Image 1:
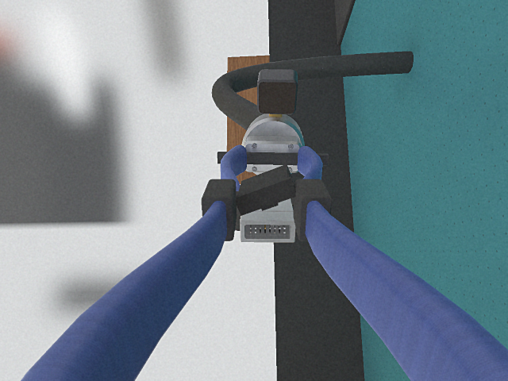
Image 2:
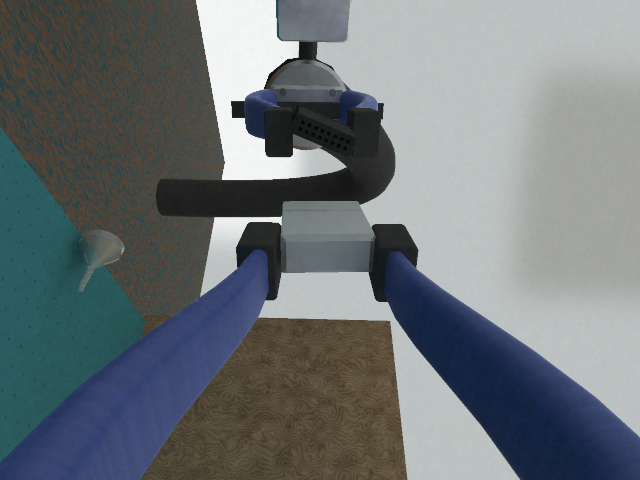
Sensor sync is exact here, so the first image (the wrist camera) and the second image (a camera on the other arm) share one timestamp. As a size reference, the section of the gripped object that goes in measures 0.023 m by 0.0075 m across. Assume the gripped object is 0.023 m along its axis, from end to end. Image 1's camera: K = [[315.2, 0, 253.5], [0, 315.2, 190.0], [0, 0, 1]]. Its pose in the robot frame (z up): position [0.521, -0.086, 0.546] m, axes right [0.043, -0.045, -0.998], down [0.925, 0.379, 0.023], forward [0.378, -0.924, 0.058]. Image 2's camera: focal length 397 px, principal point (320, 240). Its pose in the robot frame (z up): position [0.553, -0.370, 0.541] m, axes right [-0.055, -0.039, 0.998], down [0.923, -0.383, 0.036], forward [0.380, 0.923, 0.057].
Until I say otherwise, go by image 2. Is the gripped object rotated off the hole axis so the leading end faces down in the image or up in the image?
down
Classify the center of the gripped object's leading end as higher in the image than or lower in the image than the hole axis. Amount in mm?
higher, 29.6 mm
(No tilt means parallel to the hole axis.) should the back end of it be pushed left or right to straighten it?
left
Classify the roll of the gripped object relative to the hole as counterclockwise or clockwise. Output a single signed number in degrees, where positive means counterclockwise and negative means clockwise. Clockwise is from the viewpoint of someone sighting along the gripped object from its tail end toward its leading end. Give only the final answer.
22
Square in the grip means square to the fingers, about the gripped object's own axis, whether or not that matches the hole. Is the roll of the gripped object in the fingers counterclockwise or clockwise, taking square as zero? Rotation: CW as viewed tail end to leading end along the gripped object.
counterclockwise
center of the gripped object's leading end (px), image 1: (266, 179)
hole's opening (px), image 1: (267, 231)
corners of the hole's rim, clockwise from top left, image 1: (244, 224), (291, 224), (290, 239), (244, 238)
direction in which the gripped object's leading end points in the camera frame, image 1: [0.06, -0.34, 0.94]
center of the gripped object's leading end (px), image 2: (324, 135)
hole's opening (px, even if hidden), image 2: (320, 217)
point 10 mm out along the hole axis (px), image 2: (318, 208)
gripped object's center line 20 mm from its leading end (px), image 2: (322, 126)
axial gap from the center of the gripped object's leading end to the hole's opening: 3.1 mm
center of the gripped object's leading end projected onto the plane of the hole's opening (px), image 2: (324, 137)
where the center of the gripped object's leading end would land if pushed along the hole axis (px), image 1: (266, 177)
